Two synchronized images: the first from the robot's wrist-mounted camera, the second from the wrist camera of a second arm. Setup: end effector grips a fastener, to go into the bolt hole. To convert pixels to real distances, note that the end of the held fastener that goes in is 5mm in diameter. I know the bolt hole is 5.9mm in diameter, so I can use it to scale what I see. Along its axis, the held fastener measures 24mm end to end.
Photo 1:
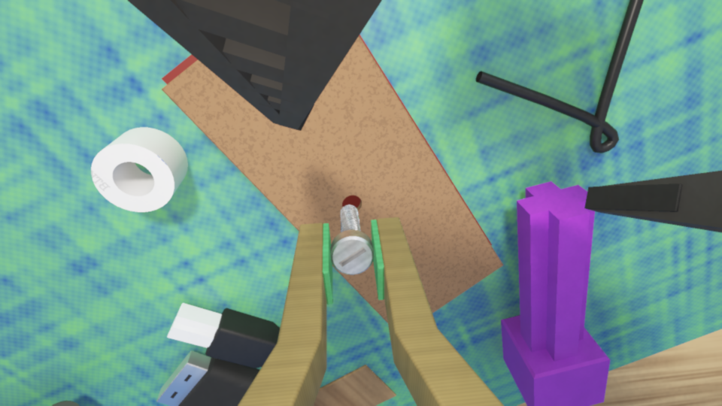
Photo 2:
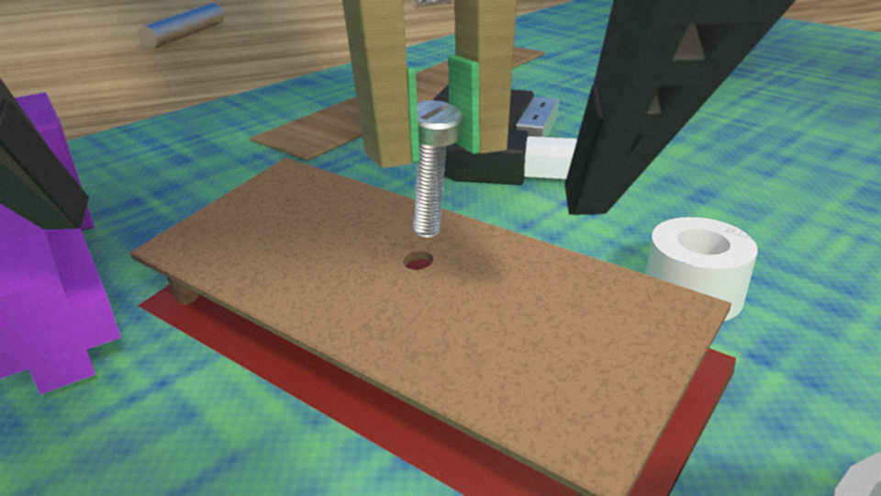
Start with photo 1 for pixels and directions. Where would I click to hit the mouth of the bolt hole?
(352, 204)
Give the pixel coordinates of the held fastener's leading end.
(349, 212)
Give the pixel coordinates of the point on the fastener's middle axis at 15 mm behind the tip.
(351, 237)
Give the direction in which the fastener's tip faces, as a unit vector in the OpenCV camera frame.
[-0.07, -0.36, 0.93]
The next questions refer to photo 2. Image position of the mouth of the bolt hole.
(418, 260)
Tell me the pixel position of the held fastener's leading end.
(426, 230)
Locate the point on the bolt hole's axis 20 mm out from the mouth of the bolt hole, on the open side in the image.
(406, 170)
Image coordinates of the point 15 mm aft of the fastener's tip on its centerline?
(431, 160)
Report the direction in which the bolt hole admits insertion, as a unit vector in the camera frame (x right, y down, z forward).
[0.09, 0.80, 0.59]
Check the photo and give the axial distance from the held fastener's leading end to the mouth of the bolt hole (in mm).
7.2
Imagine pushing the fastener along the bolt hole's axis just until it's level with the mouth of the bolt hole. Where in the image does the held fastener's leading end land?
(430, 260)
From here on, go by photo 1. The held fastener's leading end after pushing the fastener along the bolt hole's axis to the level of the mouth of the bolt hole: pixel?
(345, 201)
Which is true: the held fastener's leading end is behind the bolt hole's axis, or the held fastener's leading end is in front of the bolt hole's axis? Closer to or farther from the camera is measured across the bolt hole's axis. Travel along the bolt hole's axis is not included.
In front
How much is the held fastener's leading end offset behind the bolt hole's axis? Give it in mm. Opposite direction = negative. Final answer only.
-1.7
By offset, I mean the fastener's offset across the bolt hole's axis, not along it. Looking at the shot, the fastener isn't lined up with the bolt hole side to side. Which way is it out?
Left
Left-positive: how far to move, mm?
-1.6 mm
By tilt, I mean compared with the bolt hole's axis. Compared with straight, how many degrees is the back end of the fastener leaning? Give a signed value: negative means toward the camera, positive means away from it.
-6°
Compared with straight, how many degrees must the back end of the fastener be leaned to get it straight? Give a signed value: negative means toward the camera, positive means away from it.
+6°
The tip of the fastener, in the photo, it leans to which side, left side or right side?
right
